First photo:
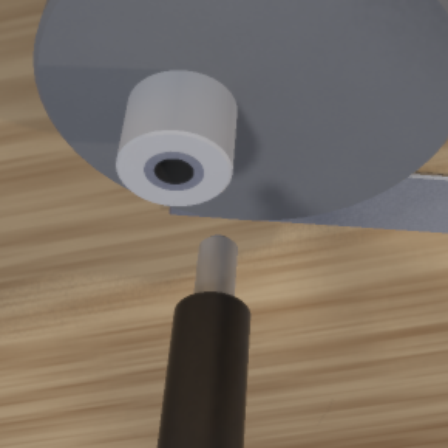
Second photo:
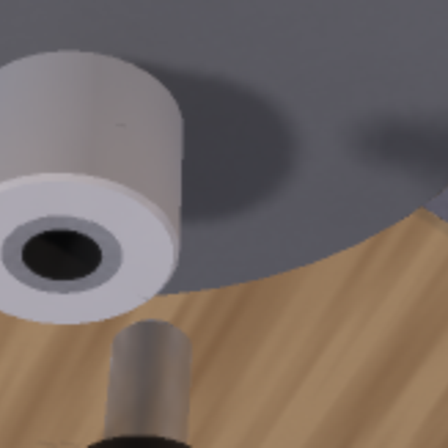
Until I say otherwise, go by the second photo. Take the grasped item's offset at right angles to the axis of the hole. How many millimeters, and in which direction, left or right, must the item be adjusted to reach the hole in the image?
6.8 mm, left
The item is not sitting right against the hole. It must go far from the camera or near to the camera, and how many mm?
Far from the camera, by 4.1 mm.
